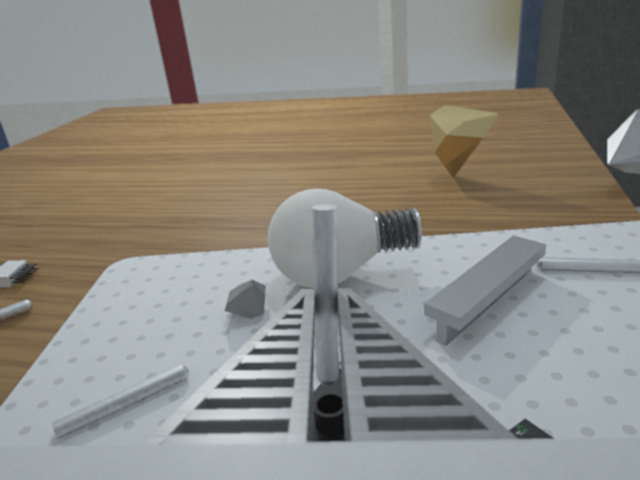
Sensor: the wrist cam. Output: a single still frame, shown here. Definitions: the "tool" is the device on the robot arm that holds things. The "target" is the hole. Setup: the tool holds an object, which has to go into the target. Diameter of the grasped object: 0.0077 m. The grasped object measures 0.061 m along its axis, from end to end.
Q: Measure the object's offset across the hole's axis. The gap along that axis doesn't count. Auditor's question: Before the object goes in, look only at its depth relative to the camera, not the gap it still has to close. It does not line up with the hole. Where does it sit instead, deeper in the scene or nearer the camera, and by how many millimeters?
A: Deeper in the scene, 1.1 mm
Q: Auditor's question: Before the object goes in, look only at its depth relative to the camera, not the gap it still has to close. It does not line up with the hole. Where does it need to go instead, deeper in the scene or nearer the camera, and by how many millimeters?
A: Nearer the camera, 1.1 mm
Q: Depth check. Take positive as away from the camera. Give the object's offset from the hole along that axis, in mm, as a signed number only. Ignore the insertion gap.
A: +1.1
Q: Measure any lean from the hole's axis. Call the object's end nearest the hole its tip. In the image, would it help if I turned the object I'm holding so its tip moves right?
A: Yes
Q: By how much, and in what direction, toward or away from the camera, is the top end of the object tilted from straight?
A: 10° away from the camera
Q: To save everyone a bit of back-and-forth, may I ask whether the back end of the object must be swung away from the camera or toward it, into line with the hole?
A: Toward
